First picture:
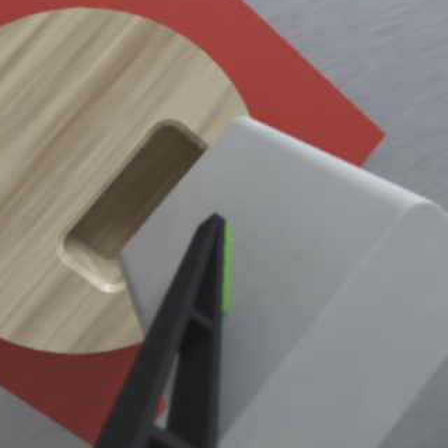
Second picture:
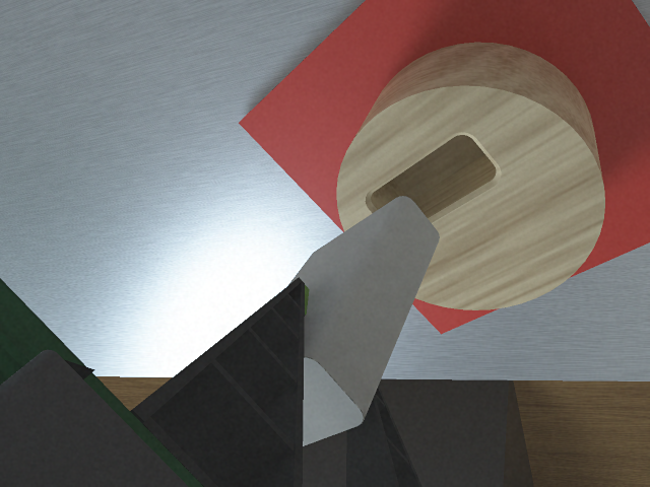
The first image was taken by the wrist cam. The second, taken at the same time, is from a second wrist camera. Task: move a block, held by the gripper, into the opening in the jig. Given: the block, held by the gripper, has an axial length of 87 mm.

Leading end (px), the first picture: (207, 209)
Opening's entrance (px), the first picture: (141, 205)
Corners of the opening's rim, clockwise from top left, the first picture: (167, 118), (223, 165), (115, 293), (55, 248)
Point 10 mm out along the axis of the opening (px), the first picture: (143, 211)
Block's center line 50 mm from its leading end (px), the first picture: (270, 278)
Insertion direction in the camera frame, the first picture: [-0.27, -0.07, 0.96]
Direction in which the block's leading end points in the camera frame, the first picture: [-0.35, -0.15, 0.92]
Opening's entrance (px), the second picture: (429, 188)
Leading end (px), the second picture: (371, 248)
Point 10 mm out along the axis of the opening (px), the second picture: (425, 200)
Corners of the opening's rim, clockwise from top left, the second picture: (364, 199), (464, 131), (501, 176), (399, 237)
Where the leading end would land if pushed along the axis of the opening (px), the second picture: (393, 193)
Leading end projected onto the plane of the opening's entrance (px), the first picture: (187, 185)
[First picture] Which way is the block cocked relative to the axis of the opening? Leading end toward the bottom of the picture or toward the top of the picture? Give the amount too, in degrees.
Up, 5°
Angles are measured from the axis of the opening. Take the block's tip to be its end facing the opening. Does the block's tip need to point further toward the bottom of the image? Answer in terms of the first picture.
Yes
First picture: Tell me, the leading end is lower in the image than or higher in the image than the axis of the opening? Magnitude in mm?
Higher, 5.9 mm
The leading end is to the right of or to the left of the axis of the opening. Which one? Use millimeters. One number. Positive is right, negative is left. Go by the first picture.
14.7
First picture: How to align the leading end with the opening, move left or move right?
Left
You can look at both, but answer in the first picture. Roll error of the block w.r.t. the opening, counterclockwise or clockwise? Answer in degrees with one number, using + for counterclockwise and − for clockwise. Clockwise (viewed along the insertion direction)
0
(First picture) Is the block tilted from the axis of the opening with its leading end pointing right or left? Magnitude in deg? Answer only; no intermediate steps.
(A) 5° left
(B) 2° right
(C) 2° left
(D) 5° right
A
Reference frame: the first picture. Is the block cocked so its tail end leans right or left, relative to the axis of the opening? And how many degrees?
Right, 5°
